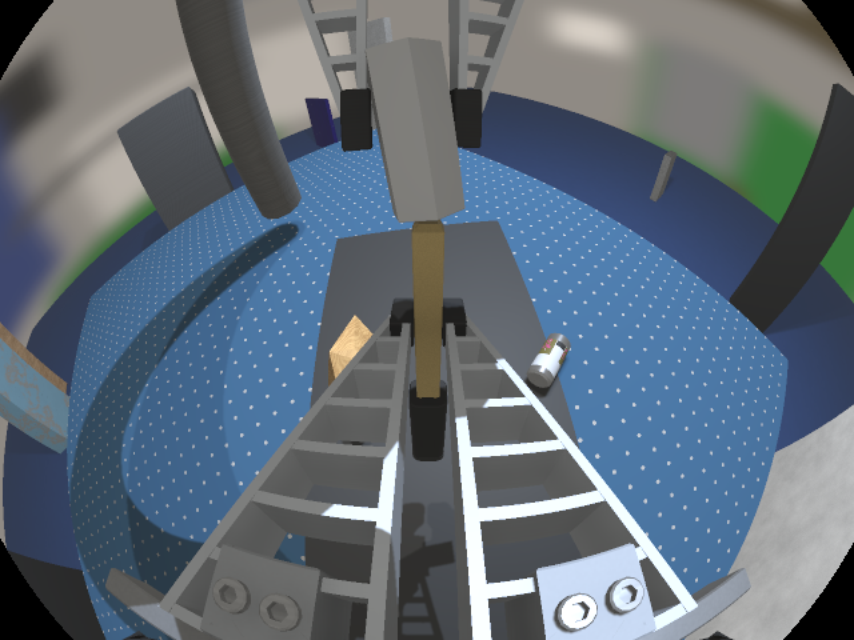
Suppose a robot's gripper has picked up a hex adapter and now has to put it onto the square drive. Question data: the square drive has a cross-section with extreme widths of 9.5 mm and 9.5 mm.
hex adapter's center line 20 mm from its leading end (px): (417, 144)

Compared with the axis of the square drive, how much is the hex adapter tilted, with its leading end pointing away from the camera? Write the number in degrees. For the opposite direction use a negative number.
+1

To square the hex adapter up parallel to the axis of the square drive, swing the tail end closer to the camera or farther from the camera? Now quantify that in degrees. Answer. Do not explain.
1 degree farther
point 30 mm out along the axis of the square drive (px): (428, 119)
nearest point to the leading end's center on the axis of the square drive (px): (428, 211)
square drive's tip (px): (428, 221)
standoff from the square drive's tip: 3.2 mm
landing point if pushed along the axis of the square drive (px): (428, 221)

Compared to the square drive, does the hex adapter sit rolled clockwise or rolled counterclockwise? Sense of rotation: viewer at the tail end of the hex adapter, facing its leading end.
counterclockwise

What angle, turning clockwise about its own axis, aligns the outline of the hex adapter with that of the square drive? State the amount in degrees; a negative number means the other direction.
+14
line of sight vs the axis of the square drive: 73 degrees

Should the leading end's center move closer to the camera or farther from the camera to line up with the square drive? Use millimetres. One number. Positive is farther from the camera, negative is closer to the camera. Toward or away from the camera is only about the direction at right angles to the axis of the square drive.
0.0
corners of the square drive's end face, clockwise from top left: (415, 217), (440, 217), (441, 225), (414, 225)
